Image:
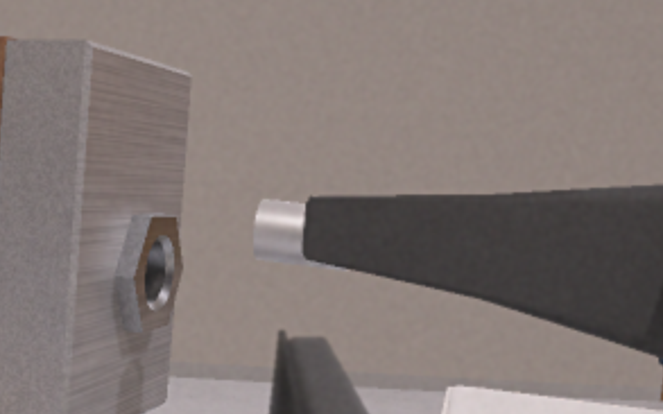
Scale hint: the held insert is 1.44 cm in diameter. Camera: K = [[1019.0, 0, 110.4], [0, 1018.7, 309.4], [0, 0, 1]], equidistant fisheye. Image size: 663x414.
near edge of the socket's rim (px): [147, 272]
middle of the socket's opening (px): [159, 272]
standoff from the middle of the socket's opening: 24.5 mm

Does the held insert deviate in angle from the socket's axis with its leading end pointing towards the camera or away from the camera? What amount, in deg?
towards, 4°

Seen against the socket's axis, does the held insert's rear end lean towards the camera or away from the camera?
away
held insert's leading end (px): [260, 229]
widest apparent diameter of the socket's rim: 63 px
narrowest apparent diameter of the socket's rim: 23 px

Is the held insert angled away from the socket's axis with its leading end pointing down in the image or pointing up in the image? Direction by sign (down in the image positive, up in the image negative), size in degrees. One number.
-1

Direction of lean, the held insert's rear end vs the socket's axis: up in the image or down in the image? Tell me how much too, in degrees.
down, 1°

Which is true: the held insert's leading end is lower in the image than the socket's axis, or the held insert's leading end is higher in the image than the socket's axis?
higher

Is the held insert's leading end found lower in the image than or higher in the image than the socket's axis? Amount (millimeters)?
higher, 13.0 mm
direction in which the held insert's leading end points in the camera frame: [-0.93, -0.14, 0.34]
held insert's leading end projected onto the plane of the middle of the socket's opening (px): [164, 219]
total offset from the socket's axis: 13.1 mm
